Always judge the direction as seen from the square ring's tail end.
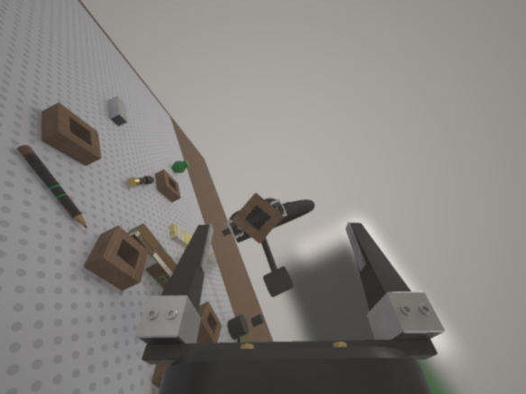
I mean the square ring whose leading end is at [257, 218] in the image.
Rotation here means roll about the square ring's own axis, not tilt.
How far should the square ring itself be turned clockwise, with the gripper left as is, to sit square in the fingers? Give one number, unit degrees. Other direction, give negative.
-25

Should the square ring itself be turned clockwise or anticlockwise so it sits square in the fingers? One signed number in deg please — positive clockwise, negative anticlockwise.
-25
